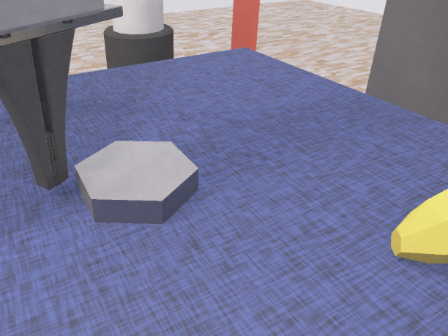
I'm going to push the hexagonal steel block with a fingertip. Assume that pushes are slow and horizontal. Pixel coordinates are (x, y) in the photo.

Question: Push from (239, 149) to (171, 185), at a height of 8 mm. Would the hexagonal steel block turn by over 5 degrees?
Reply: Yes
